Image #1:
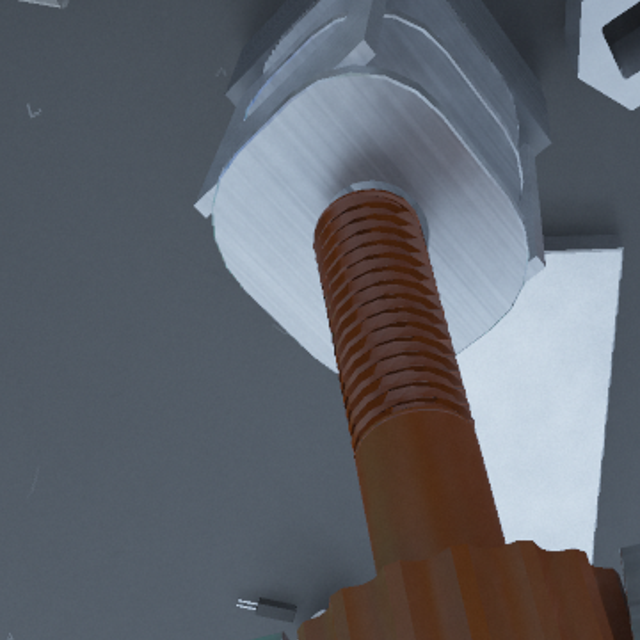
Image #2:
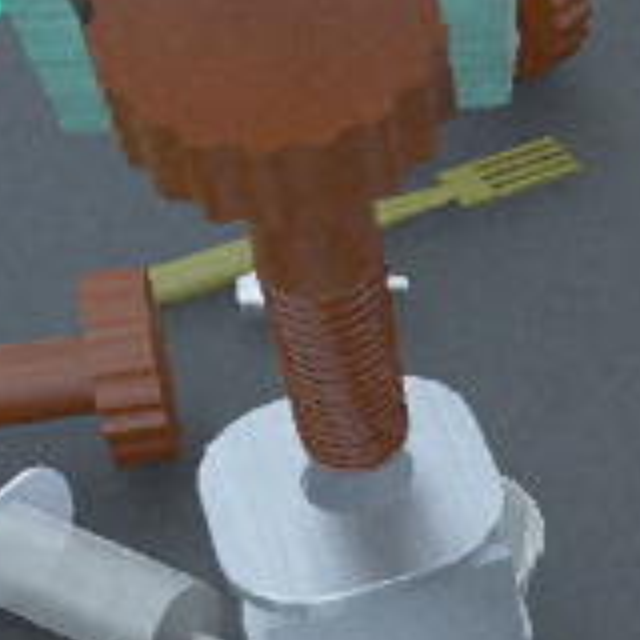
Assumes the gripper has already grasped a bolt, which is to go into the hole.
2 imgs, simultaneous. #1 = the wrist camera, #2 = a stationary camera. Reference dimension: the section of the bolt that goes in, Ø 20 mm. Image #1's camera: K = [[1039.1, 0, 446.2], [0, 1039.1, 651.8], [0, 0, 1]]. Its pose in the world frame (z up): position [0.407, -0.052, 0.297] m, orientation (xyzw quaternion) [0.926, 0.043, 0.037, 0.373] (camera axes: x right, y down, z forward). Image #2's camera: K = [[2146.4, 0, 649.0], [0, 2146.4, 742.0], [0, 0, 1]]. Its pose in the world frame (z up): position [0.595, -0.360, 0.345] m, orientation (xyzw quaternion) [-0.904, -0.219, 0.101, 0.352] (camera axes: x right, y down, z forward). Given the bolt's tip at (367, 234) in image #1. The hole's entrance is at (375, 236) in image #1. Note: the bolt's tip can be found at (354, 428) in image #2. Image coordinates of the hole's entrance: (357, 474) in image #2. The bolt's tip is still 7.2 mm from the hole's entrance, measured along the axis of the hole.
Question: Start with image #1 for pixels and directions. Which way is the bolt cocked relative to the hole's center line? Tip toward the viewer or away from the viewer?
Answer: toward
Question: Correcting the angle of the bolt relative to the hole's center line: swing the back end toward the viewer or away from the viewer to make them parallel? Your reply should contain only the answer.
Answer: toward
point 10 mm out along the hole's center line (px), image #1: (371, 261)
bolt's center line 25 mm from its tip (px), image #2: (337, 345)
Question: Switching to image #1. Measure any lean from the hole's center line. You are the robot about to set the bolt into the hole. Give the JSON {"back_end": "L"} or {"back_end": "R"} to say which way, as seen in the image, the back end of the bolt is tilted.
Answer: {"back_end": "R"}
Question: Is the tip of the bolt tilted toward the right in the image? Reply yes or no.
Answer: no
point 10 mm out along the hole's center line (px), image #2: (345, 430)
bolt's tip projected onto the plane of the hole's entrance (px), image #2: (362, 460)
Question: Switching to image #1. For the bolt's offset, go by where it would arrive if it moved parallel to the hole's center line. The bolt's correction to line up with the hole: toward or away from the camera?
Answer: Away
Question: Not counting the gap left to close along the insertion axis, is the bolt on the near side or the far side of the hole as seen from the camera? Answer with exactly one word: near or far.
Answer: near
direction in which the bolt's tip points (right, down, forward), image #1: [-0.19, -0.86, 0.48]
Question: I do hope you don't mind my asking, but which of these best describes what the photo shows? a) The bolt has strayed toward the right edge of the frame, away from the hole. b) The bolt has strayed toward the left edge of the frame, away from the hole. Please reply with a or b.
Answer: b
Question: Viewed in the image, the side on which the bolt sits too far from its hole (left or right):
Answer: Left
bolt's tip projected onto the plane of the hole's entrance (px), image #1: (369, 216)
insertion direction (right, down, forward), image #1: [0.02, -0.73, 0.69]
